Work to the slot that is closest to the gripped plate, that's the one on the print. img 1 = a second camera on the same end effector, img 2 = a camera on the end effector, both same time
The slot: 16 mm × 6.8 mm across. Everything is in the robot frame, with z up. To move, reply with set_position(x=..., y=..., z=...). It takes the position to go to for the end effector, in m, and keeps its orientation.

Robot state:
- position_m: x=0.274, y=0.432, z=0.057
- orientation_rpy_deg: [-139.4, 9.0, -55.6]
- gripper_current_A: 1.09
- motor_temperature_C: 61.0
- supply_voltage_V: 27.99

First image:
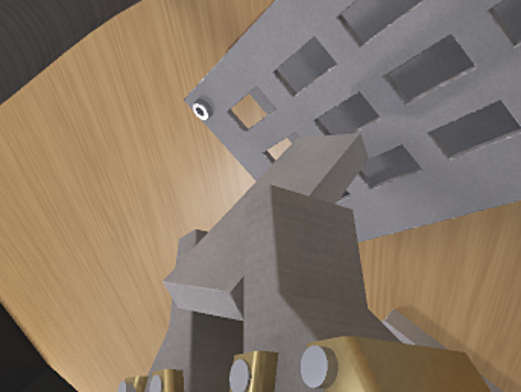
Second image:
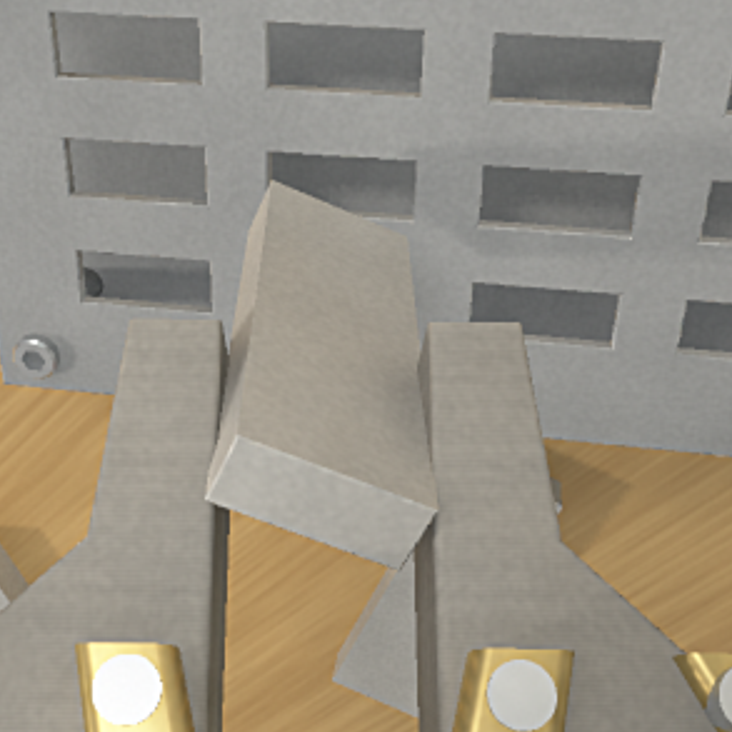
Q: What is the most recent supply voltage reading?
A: 27.99 V
